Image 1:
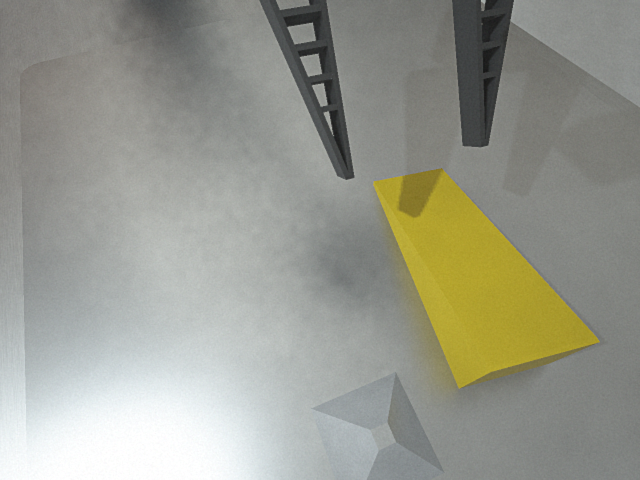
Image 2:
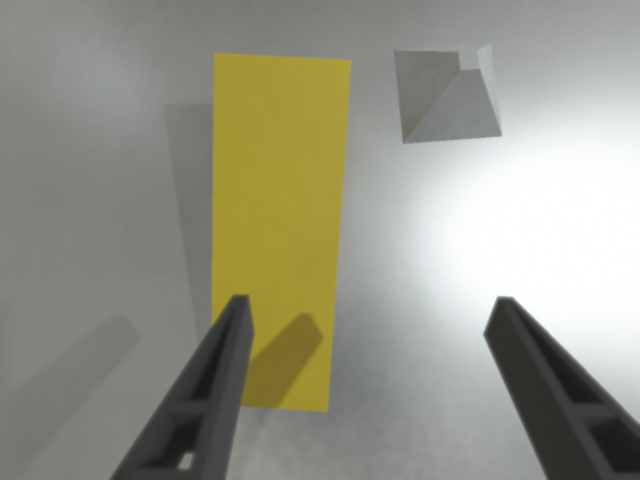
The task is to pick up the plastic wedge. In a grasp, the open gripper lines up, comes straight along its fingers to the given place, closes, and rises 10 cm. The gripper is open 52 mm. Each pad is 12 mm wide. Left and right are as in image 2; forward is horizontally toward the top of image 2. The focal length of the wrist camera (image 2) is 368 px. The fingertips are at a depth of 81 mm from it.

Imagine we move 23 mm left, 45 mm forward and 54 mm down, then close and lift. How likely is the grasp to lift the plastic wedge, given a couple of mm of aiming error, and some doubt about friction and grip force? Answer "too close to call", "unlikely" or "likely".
too close to call
